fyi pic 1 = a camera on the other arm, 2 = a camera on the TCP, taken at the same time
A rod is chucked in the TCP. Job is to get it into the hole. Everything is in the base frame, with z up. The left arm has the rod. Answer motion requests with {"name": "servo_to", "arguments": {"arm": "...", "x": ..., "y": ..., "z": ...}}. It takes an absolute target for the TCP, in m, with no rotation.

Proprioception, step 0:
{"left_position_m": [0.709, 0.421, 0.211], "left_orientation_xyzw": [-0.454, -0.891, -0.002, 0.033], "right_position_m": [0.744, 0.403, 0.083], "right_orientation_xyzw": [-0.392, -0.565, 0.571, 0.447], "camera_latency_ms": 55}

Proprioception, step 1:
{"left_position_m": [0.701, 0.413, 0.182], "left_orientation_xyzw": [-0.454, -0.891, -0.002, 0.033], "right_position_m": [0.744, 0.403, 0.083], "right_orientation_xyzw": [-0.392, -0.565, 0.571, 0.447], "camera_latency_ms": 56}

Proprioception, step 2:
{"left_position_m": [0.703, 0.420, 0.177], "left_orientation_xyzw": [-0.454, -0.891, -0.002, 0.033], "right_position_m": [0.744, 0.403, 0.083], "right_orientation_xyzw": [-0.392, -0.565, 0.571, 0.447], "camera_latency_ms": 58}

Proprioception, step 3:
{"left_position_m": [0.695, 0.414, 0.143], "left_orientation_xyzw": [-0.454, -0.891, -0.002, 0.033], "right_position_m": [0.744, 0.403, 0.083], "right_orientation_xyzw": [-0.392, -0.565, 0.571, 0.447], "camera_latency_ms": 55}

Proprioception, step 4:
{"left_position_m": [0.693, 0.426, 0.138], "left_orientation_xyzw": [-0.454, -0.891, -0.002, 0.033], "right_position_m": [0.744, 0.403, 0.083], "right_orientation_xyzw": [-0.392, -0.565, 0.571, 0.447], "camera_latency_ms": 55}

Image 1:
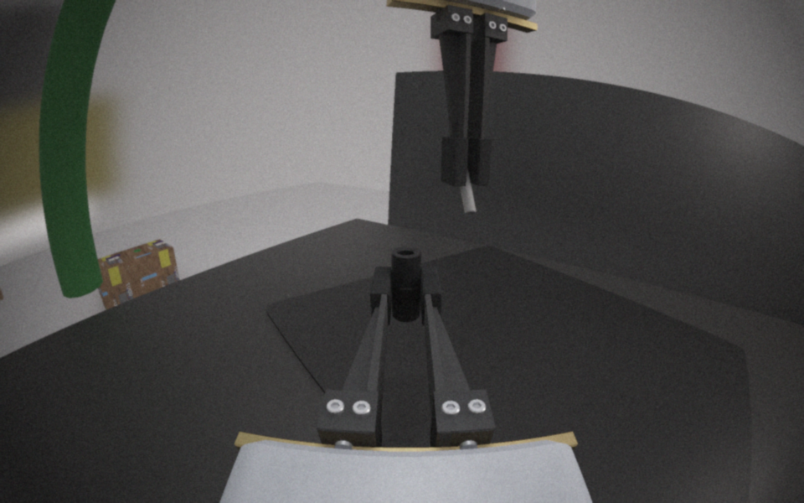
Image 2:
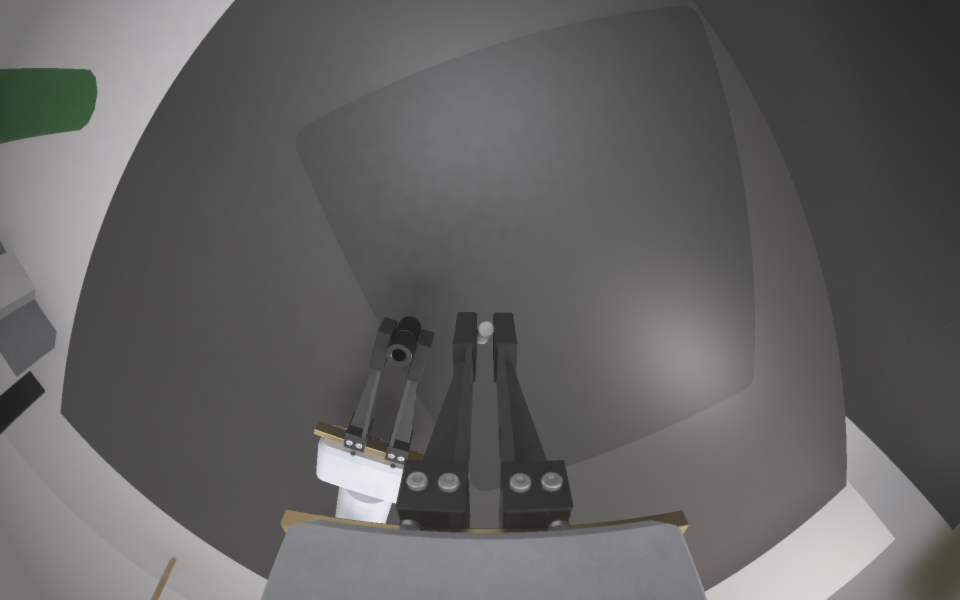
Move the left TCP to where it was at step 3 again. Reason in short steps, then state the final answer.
Now at [0.693, 0.426, 0.138]
Move by [0.002, -0.012, 0.005]
x: 0.693 + 0.002 = 0.695
y: 0.426 - 0.012 = 0.414
z: 0.138 + 0.005 = 0.143
So: {"name": "servo_to", "arguments": {"arm": "left", "x": 0.695, "y": 0.414, "z": 0.143}}
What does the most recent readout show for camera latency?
55 ms
